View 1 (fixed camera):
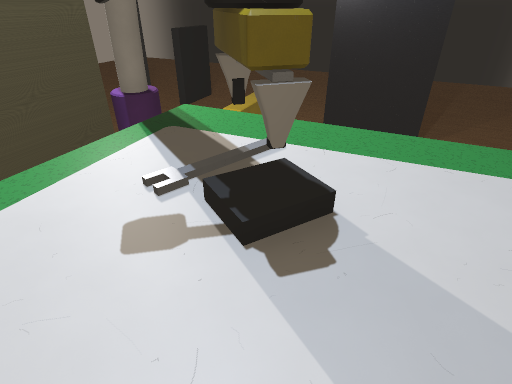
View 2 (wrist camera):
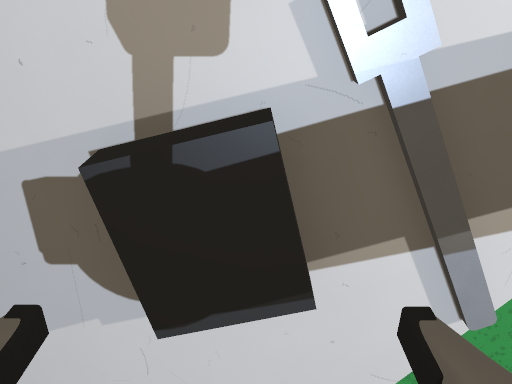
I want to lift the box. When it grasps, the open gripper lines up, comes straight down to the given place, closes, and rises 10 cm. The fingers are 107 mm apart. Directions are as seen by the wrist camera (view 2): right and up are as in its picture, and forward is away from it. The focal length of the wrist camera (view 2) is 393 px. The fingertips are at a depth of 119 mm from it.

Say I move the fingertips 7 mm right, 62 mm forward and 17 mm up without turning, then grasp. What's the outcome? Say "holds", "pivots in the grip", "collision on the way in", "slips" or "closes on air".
collision on the way in

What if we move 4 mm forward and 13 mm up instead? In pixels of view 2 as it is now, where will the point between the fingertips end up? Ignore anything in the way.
(223, 273)

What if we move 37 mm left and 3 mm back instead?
(98, 323)
